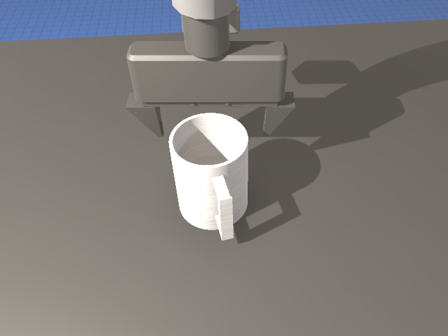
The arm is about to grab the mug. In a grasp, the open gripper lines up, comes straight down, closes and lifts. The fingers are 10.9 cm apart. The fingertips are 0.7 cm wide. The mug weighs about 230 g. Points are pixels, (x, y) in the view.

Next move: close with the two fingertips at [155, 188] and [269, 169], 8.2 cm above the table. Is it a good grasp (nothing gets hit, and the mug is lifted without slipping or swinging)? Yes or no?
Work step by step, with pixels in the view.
Way in: clear.
The fingers overlap it by 1.6 cm from their tips.
Width at the pads: 2.5 cm
Once gripped, the pads press on it head-on.
Weight: about 230 g
Center of mass: [212, 180], 3.1 cm horizontally from the middle of where it's gripped
The pads can hold that.
Answer: Yes
